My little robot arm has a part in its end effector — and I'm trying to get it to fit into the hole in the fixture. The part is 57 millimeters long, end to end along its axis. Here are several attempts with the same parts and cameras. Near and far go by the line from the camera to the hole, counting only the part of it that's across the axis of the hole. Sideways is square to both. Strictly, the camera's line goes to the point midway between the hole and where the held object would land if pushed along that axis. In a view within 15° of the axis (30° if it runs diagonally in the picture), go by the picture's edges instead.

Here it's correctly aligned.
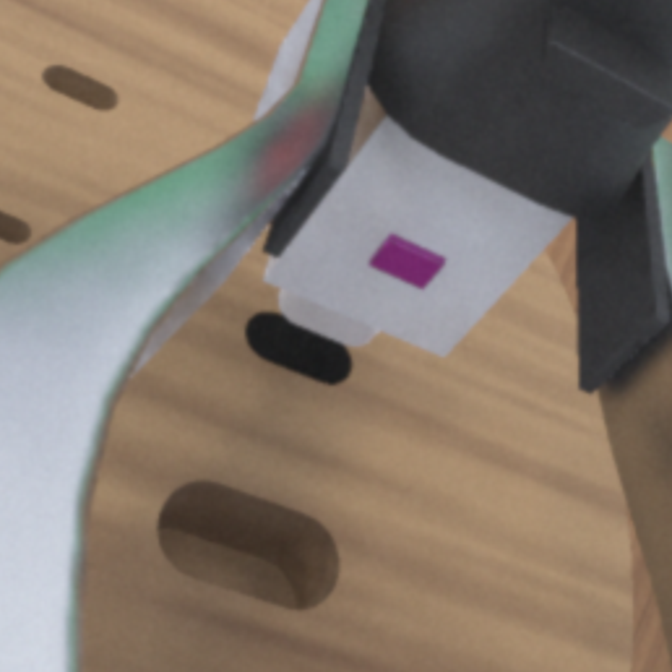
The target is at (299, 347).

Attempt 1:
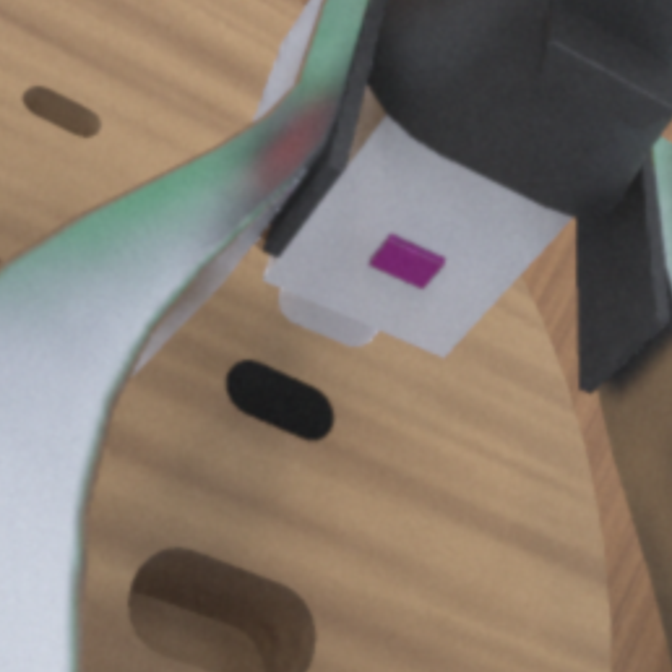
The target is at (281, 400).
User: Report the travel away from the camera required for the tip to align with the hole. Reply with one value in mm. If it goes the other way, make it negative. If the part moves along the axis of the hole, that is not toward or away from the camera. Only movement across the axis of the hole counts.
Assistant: -5.3
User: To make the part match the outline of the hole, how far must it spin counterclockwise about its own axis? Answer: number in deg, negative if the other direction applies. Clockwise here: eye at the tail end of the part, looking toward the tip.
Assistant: 0
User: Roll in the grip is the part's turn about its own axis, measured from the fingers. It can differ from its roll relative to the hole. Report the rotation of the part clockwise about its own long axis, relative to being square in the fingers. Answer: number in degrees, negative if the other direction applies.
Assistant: 0
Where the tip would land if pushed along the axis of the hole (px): (293, 349)
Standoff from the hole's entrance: 6.0 mm

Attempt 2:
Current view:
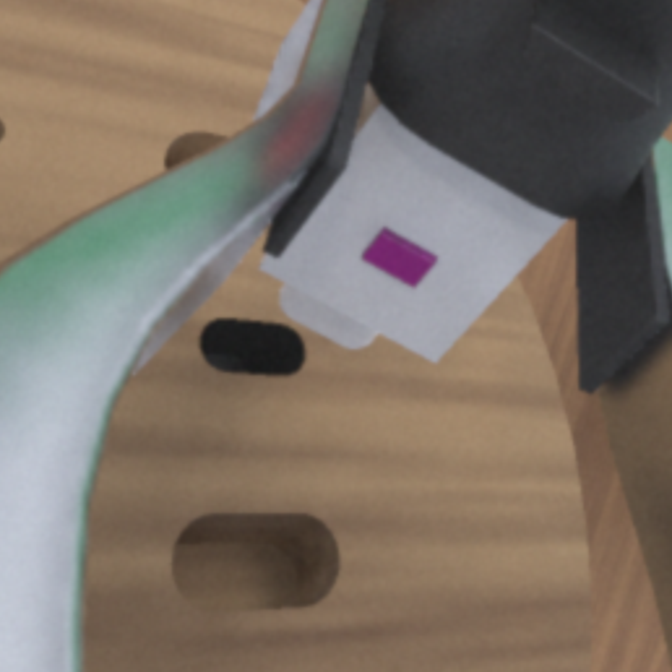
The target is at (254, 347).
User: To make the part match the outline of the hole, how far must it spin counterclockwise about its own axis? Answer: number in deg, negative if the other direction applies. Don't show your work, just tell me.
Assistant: +26
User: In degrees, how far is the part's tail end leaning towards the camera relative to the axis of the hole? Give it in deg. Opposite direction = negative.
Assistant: -5
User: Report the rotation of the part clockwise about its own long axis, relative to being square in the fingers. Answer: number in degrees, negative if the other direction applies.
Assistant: +6
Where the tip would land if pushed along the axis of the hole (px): (271, 366)
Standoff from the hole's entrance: 11.4 mm

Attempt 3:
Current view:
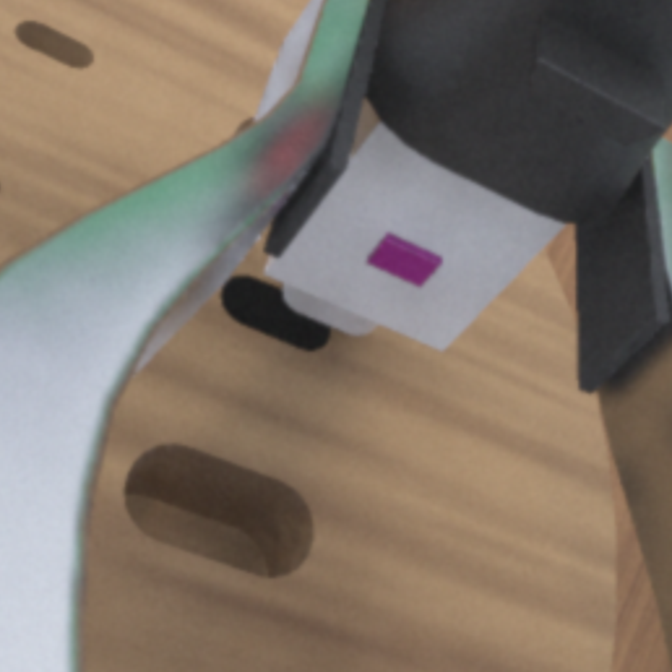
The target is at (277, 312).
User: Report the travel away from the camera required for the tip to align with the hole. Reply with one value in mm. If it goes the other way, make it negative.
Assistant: -3.4
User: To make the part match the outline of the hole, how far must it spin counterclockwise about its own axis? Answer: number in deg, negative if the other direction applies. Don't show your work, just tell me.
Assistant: +1
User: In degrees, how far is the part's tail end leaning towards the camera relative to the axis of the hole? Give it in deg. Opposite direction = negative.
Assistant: +3
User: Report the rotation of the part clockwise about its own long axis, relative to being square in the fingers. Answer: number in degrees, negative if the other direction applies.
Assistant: +1
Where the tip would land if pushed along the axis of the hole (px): (321, 314)
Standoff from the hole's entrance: 1.5 mm

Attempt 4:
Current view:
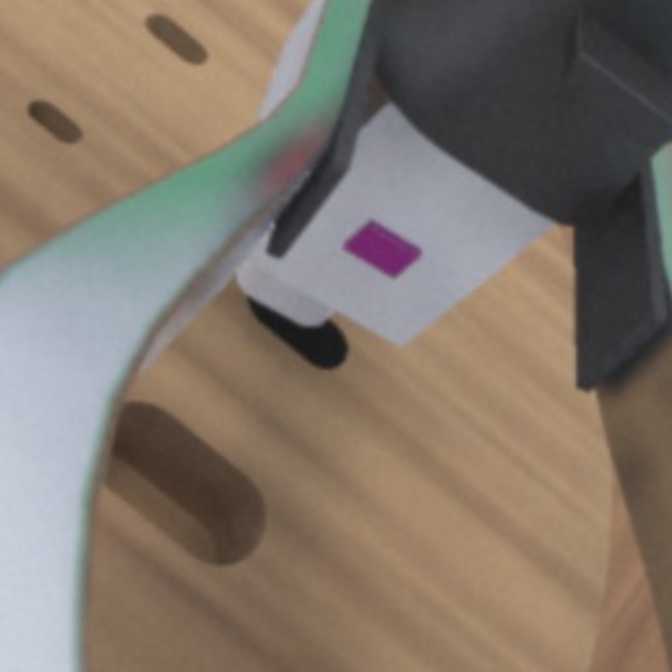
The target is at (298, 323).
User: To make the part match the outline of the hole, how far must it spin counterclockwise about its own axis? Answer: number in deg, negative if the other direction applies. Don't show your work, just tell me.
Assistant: -18
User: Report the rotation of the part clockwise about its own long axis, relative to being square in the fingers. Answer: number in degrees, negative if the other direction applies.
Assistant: 0
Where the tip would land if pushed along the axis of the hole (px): (271, 302)
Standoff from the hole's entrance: 1.7 mm

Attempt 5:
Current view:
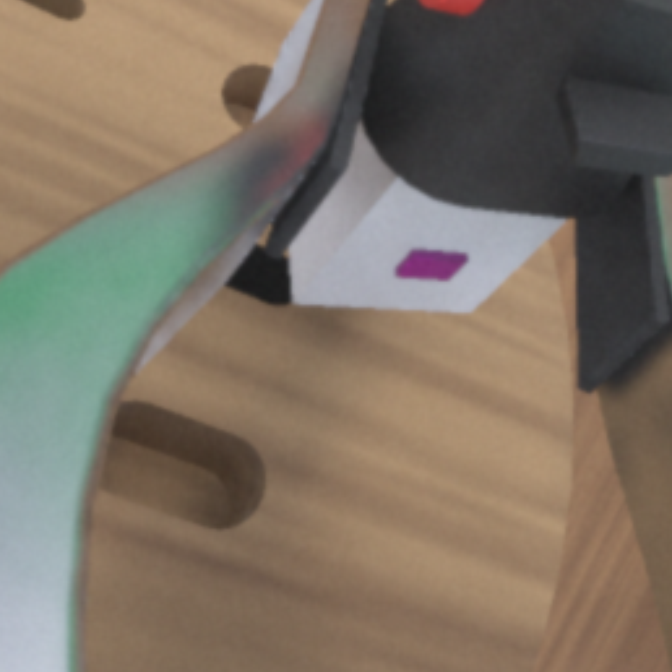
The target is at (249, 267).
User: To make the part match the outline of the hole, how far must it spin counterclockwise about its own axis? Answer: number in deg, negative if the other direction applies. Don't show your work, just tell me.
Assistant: -20
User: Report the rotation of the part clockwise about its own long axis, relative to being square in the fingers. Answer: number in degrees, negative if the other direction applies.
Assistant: -20
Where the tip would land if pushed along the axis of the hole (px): (327, 302)
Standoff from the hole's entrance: 3.7 mm

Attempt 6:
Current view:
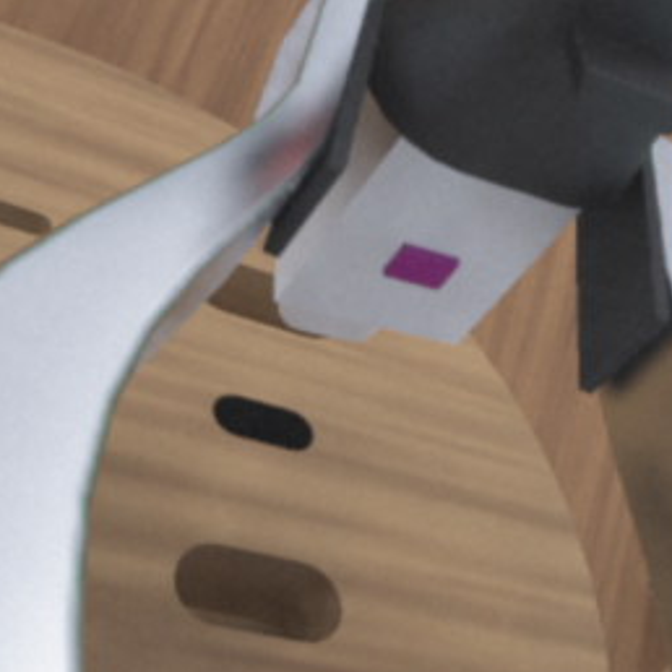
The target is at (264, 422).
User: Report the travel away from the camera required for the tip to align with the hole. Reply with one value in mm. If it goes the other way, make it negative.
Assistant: +6.3
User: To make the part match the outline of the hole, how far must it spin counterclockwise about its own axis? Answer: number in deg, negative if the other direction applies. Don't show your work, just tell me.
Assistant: -5
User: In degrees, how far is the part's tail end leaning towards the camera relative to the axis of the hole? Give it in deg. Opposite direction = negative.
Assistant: +12
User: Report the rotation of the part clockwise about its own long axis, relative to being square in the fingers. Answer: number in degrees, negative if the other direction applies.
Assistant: -11
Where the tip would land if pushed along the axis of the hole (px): (235, 456)
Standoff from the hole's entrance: 19.1 mm

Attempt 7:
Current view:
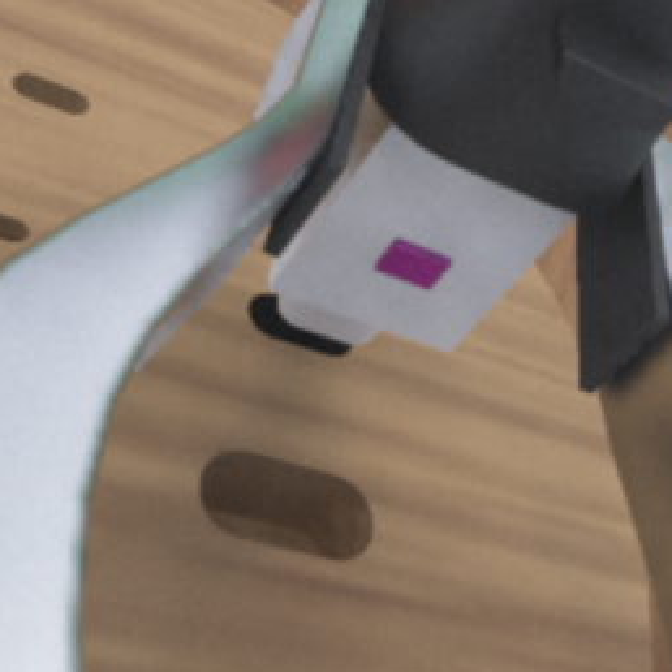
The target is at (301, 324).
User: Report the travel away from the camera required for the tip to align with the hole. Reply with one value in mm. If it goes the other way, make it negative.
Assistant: +3.2
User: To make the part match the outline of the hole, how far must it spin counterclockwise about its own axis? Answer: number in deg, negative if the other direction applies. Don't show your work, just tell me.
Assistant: +1
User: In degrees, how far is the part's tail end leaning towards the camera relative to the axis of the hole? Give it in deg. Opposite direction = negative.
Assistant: +6
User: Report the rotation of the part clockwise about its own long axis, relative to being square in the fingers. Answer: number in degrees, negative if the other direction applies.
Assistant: -5
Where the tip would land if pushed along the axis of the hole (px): (299, 351)
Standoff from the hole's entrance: 5.3 mm
